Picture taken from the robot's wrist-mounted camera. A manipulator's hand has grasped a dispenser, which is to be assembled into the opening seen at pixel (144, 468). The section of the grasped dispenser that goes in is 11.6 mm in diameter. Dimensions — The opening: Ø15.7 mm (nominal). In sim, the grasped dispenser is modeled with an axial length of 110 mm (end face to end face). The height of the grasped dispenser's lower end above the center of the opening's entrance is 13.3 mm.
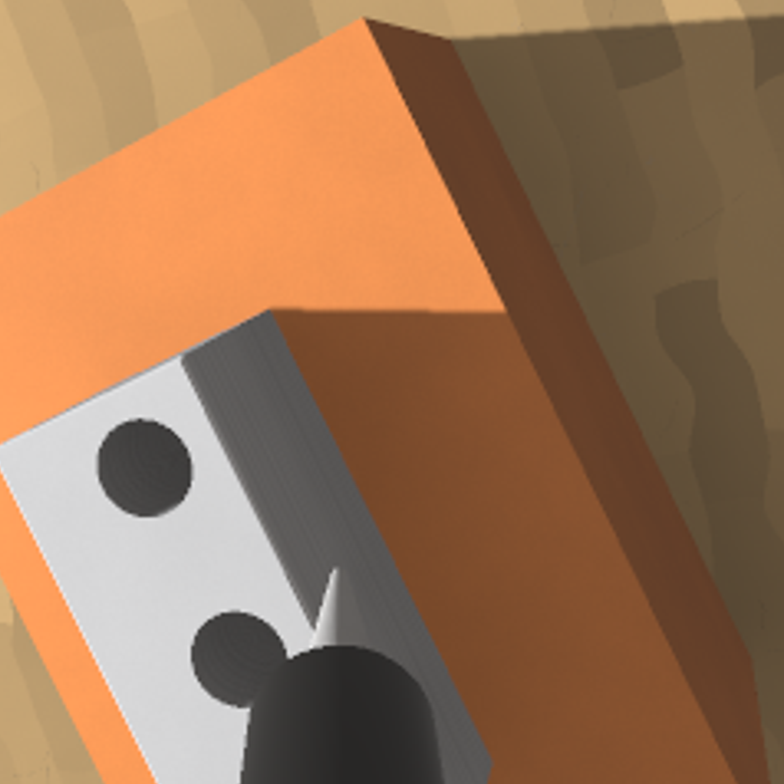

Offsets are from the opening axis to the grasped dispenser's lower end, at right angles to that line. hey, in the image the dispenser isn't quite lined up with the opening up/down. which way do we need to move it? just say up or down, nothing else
up

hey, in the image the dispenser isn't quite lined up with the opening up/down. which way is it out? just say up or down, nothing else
down

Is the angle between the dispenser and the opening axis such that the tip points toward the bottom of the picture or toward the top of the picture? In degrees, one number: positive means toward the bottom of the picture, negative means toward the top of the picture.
0

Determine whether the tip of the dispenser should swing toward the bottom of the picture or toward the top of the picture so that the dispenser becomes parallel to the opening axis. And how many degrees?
0°

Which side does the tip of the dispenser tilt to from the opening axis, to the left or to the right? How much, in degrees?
Left, 11°

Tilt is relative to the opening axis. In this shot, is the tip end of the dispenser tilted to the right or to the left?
It's tilted to the left.

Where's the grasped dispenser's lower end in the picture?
(339,575)

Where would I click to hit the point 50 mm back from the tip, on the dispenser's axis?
(340,715)

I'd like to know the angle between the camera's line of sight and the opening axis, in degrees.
23°

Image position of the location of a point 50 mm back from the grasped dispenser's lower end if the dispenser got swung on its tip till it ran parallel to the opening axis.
(251,705)

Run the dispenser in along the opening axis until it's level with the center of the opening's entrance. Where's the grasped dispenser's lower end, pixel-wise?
(357,549)
